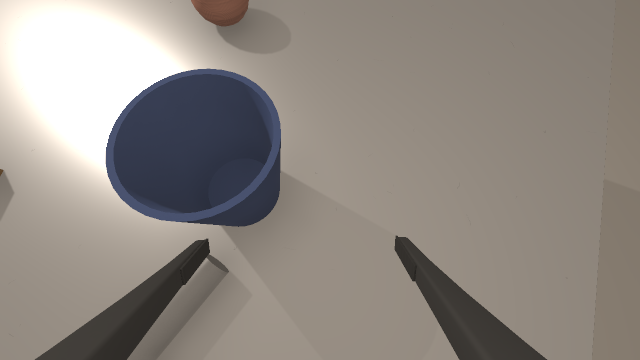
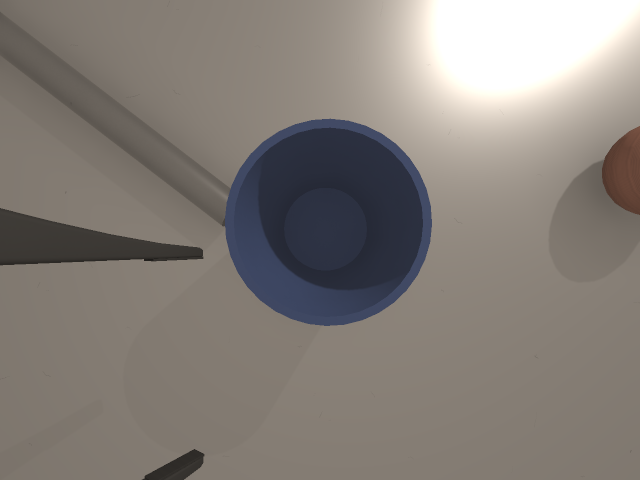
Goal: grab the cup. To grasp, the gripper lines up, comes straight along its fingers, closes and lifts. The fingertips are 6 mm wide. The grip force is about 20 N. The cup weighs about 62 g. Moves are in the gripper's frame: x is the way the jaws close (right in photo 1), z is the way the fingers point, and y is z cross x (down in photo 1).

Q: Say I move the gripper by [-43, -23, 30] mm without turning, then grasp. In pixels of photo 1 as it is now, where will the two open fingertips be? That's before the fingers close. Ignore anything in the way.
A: [139, 173] and [291, 171]

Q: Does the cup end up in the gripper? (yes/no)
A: no

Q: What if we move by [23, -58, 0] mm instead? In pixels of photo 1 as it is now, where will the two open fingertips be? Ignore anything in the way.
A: [256, 90] and [472, 88]

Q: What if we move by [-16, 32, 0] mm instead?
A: [179, 312] and [352, 309]

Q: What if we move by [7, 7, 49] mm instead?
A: [256, 213] and [381, 211]
